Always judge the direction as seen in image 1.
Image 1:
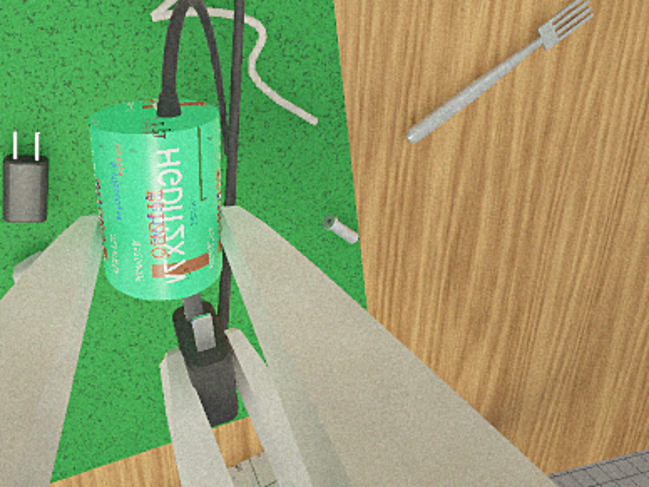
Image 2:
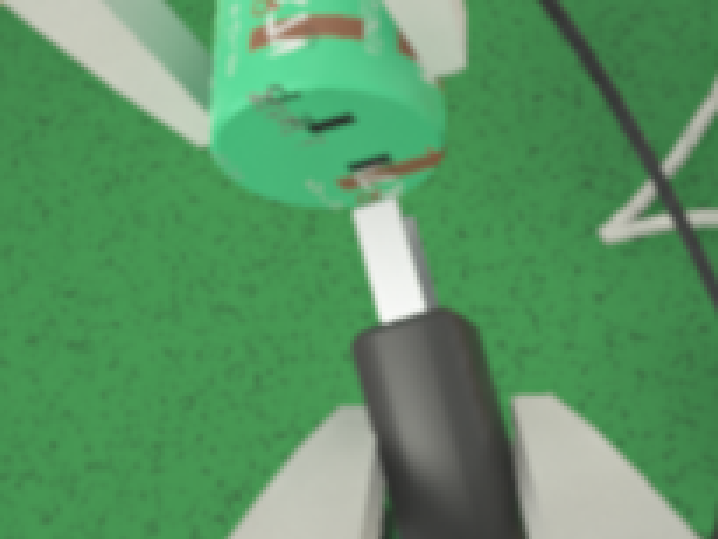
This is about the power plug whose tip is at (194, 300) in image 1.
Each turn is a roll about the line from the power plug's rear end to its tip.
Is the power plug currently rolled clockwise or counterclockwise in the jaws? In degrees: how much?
clockwise, 10.0°

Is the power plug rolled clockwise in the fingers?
yes
